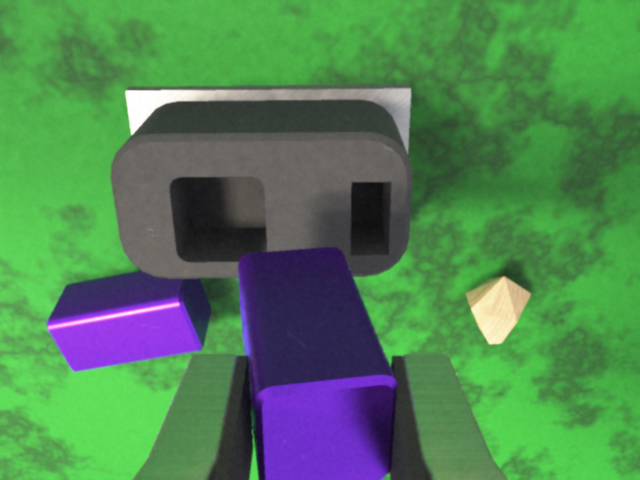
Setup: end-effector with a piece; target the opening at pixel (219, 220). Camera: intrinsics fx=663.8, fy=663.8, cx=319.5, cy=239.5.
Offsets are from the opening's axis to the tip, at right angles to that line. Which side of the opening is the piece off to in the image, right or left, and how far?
Right, 20.3 mm
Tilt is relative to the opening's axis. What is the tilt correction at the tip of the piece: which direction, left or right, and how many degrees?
Right, 10°
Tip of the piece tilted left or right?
Left
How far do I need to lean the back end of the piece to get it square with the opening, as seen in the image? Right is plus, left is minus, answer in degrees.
-10°
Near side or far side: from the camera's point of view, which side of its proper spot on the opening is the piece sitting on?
Far side
